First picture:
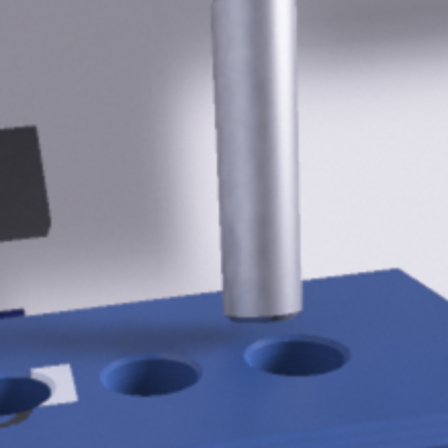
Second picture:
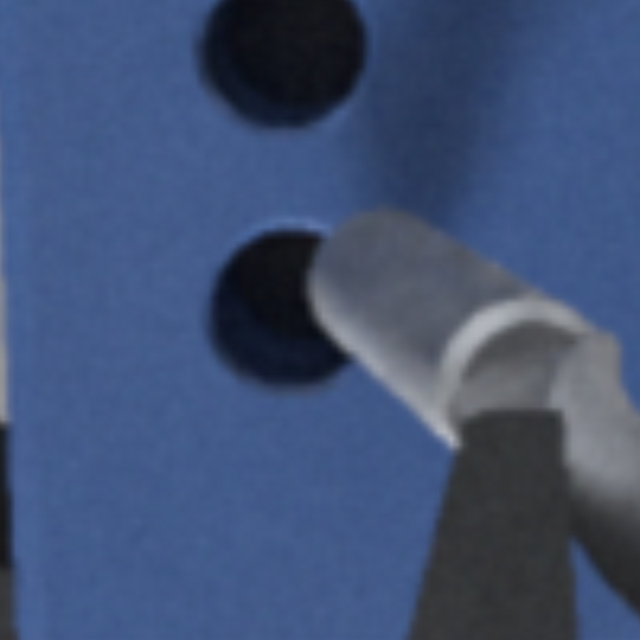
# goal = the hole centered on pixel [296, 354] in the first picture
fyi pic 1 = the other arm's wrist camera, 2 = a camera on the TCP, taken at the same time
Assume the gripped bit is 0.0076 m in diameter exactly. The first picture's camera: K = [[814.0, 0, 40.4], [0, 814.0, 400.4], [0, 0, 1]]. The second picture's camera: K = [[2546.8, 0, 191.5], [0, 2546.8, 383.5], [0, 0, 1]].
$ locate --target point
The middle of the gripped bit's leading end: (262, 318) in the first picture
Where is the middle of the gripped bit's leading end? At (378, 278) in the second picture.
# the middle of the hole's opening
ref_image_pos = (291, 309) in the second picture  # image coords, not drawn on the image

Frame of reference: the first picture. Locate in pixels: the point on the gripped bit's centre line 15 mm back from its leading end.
(257, 162)

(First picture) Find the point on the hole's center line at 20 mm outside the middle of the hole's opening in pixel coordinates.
(302, 138)

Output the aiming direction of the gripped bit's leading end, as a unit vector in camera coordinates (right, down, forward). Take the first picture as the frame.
[0.09, 0.97, 0.23]

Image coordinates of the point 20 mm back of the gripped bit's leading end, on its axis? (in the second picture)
(470, 347)

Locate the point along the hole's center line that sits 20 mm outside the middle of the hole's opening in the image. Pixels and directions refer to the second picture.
(267, 371)

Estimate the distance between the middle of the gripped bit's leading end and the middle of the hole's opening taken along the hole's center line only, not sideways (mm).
2.2

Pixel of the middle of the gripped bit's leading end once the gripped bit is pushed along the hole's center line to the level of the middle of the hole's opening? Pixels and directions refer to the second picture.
(379, 273)

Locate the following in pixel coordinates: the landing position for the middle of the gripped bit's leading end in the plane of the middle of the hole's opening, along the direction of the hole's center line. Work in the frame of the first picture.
(262, 338)

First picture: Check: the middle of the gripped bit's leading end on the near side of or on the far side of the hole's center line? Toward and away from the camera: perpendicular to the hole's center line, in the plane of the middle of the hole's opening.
far side

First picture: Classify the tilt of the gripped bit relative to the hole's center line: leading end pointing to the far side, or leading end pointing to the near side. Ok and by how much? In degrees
13° to the near side

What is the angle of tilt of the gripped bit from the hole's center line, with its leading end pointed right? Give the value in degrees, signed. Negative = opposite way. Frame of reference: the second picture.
-13

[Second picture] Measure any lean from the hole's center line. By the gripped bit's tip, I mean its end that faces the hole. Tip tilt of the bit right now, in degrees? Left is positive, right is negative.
+13°
